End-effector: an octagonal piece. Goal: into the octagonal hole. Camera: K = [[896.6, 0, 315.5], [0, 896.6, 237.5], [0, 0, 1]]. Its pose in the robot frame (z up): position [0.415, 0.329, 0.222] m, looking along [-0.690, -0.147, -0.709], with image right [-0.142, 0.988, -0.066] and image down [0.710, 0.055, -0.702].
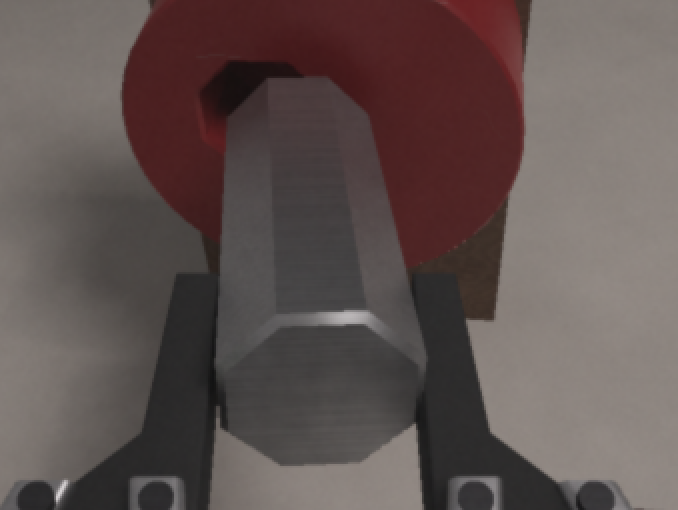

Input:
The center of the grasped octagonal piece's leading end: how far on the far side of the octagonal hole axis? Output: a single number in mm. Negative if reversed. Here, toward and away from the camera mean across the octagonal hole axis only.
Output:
-5.8

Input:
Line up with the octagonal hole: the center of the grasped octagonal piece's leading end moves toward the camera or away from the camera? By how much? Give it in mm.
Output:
Away, 5.8 mm

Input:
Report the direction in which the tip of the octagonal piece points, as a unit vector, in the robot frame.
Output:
[-0.96, -0.21, -0.19]

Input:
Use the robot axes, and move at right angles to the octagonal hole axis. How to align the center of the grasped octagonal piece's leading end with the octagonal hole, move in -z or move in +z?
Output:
-z

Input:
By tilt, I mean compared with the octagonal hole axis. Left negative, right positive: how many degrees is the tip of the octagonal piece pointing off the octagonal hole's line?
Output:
-8°

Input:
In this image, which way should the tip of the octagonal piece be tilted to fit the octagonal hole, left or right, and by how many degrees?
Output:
Right, 8 degrees

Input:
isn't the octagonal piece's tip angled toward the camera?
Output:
no

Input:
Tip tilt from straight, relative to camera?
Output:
14° away from the camera.

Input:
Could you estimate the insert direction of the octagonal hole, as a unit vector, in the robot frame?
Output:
[-1.00, 0.00, 0.00]

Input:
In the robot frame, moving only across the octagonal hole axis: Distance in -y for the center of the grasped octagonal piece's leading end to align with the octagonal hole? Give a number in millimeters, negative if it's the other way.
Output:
9.2

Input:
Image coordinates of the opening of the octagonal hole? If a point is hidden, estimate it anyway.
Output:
(265, 119)

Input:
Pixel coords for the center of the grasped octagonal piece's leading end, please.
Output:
(297, 139)

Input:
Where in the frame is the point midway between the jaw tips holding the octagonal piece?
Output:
(316, 294)

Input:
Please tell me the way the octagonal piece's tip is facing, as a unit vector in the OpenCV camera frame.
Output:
[-0.06, -0.56, 0.83]

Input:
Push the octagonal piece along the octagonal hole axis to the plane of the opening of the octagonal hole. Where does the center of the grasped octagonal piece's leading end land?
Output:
(305, 109)

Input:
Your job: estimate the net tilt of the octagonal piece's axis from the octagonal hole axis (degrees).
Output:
17°
